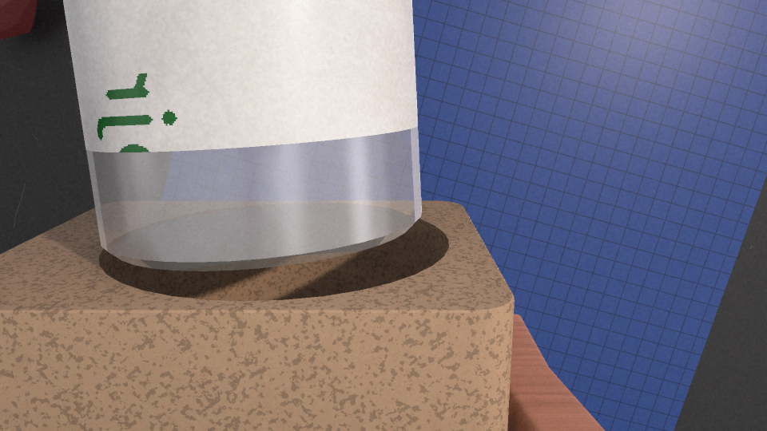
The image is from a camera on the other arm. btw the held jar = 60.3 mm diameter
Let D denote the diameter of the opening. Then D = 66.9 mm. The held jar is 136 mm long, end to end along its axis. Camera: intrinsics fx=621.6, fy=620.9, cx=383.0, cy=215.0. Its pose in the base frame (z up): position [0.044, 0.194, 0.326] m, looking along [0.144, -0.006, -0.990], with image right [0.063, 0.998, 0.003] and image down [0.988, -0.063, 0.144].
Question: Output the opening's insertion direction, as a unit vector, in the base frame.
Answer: [0.99, -0.06, -0.09]
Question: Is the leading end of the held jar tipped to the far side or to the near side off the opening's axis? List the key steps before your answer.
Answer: If it were straight, the held jar would be seen about 75° from end-on
It's seen about 78° from end-on
Its tail end leans 78 - 75 = 3° to the far side, so its leading end points to the near side
Answer: near side
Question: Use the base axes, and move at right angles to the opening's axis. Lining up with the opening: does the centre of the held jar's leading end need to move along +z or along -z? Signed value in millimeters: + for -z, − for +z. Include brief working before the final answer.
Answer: Move right ≈ 2.4 mm, along [0.05, 0.98, -0.17]
Move to the far side ≈ 1.3 mm, along [-0.10, -0.17, -0.98]
z: 2.4 × -0.17 + 1.3 × -0.98 = -1.7 mm
Answer: 1.7
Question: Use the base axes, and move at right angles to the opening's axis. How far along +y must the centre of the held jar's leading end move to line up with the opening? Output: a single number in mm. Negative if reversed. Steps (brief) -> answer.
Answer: Move right ≈ 2.4 mm, along [0.05, 0.98, -0.17]
Move to the far side ≈ 1.3 mm, along [-0.10, -0.17, -0.98]
y: 2.4 × 0.98 + 1.3 × -0.17 = 2.1 mm
Answer: 2.1
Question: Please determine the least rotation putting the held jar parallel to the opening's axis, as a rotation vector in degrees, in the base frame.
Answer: [0, 2, -3]
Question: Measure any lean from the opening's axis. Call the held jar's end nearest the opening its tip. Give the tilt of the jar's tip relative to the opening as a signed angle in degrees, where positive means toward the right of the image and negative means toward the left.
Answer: +3°
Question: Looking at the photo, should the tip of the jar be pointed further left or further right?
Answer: It should be pointed further left.
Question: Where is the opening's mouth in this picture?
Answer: [281, 239]
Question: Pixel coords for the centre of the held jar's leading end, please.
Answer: [268, 229]
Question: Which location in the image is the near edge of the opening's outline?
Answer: [286, 299]
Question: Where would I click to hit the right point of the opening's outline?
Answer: [442, 231]
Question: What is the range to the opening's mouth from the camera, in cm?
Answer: 12.6 cm
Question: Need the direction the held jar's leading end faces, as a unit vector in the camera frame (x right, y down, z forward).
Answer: [0.06, 0.98, 0.20]
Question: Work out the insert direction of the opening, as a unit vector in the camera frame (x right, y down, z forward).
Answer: [0.00, 0.97, 0.24]
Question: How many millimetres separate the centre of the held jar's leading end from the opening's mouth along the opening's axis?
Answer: 2.5 mm
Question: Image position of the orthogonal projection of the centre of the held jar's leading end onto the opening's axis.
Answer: [280, 227]
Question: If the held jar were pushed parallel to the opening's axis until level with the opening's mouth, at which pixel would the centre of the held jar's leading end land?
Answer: [269, 241]
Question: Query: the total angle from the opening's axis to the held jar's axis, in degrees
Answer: 4°
